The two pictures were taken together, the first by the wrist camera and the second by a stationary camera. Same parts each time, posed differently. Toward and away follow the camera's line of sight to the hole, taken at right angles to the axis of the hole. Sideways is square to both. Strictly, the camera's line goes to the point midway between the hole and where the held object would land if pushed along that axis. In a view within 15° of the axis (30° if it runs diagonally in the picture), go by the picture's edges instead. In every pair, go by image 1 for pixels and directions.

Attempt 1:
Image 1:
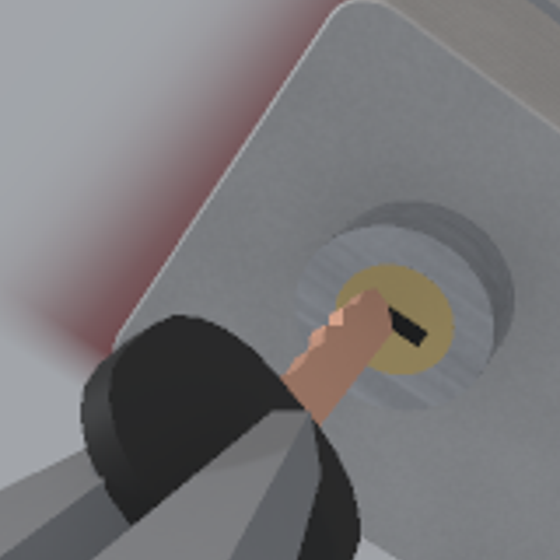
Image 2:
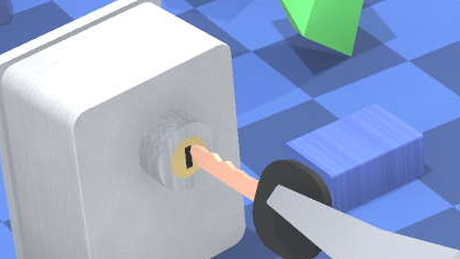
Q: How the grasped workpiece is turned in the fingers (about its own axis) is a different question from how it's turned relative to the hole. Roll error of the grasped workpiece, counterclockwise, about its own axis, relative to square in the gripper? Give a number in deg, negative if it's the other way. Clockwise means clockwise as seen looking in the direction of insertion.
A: 30

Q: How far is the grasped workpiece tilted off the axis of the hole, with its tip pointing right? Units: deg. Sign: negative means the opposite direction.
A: -2

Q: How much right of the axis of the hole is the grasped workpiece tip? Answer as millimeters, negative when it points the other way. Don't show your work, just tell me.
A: -1.5

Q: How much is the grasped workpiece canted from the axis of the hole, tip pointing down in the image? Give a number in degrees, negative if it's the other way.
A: 0

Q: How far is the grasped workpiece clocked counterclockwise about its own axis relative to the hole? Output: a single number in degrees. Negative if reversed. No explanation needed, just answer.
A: -21

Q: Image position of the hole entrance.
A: [394, 320]

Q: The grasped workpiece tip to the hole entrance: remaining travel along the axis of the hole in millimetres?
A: 1.0 mm

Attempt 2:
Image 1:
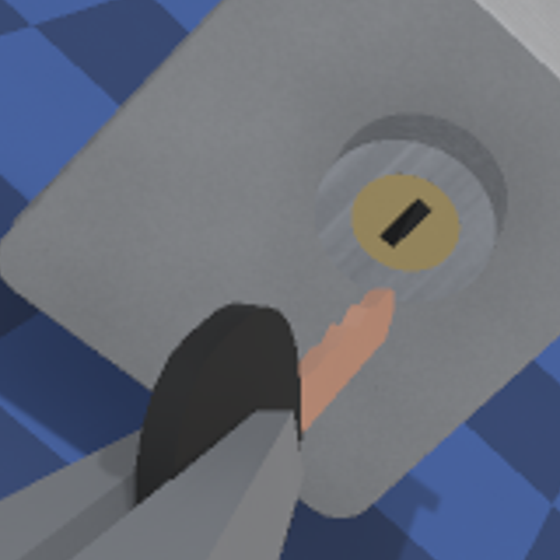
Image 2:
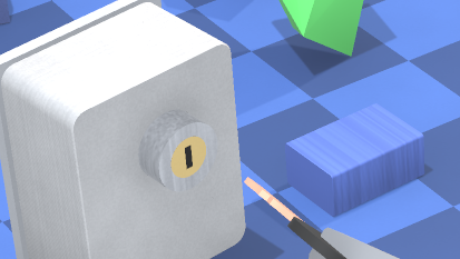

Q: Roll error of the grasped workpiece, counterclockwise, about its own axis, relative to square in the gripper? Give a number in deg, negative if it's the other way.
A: -7

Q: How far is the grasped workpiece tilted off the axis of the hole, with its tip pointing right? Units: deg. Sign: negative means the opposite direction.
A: 7

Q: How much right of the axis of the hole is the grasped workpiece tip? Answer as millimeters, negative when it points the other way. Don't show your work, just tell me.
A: 1.8

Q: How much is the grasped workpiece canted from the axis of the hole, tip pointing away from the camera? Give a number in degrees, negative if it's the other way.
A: 2

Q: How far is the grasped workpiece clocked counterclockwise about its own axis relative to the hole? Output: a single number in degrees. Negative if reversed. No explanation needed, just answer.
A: 41

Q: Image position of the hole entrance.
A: [405, 223]

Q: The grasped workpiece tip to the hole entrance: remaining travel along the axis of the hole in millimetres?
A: 25.6 mm

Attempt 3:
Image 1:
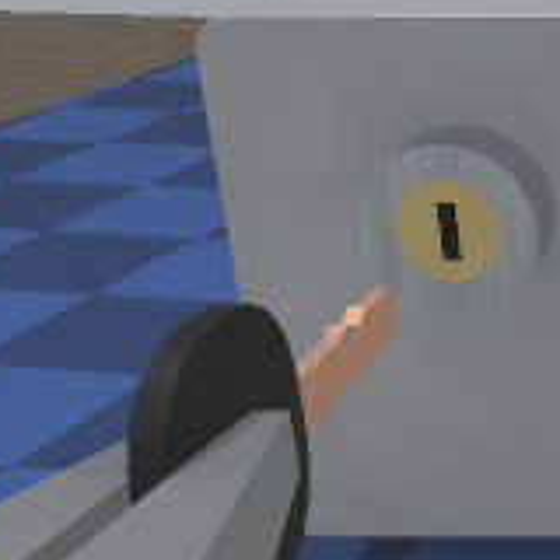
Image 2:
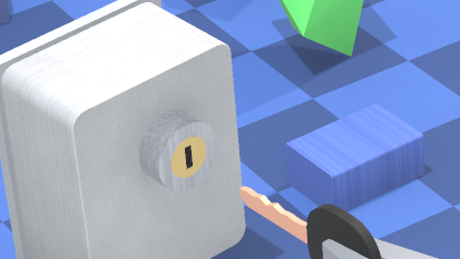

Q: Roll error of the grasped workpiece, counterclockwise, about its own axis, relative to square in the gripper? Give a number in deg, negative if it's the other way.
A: 0

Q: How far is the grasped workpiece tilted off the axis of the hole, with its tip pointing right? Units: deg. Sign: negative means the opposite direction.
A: 0

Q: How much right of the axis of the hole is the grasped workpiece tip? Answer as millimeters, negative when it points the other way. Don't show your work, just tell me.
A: 0.0

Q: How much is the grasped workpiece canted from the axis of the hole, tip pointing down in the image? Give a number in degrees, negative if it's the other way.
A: 0

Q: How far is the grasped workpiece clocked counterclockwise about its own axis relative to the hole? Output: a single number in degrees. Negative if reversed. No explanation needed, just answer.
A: 0

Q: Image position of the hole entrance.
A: [449, 231]

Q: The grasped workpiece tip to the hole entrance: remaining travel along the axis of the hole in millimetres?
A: 23.5 mm

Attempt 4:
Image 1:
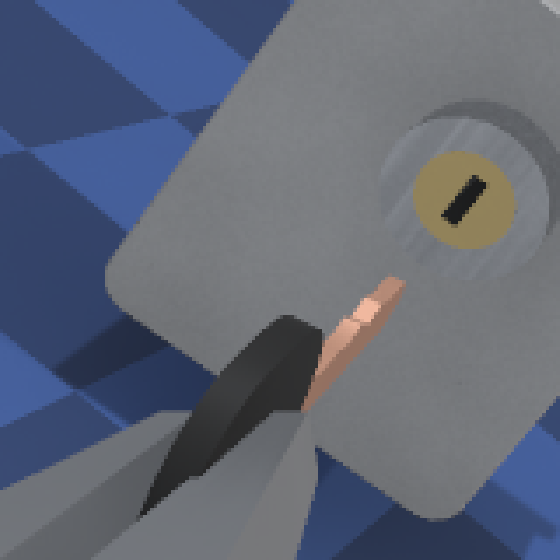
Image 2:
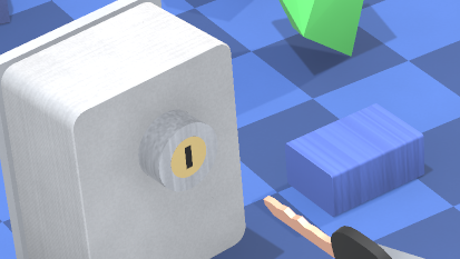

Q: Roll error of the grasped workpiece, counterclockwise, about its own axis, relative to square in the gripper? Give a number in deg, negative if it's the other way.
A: -28

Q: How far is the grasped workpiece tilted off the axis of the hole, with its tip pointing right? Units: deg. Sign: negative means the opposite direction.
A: 3

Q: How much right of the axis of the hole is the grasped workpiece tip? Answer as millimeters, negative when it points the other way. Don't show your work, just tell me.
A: 1.4

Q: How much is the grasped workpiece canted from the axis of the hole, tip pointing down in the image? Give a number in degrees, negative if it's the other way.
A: -2

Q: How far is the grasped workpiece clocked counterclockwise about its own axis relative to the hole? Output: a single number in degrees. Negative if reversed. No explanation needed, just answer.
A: 13

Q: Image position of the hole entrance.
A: [464, 200]

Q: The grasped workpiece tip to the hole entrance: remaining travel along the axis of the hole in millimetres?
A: 32.8 mm

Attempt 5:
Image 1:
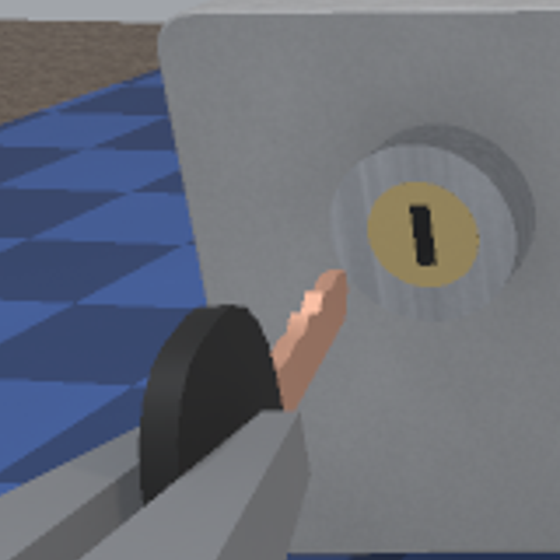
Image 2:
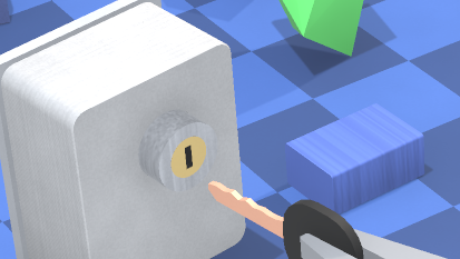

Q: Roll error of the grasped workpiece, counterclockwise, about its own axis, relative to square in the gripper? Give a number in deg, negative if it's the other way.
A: 0

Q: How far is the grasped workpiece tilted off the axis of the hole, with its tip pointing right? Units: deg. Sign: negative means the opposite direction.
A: -6

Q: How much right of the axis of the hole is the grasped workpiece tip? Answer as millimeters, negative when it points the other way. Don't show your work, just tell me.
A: -4.6

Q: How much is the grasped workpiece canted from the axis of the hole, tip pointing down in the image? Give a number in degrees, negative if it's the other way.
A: -3

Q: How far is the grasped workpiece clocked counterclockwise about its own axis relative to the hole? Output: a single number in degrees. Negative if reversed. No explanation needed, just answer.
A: -1

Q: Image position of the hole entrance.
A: [423, 235]

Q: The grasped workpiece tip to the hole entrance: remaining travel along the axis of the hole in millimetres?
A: 15.5 mm
